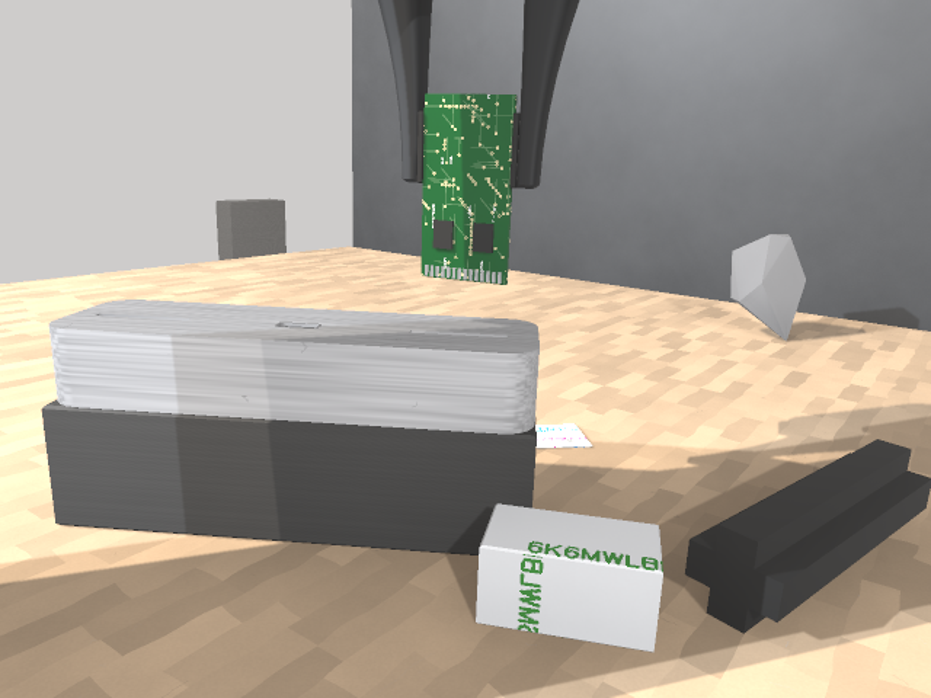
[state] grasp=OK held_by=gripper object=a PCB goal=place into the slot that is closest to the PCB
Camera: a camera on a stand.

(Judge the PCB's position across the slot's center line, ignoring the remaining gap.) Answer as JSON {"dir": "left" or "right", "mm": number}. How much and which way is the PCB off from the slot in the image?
{"dir": "right", "mm": 0.9}
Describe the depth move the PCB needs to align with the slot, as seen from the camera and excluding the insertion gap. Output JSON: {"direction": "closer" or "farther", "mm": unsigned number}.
{"direction": "closer", "mm": 9.0}
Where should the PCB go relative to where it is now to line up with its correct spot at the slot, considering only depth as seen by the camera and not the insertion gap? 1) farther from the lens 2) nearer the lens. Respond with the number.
2
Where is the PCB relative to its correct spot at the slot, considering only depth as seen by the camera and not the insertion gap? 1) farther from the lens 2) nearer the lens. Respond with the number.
1
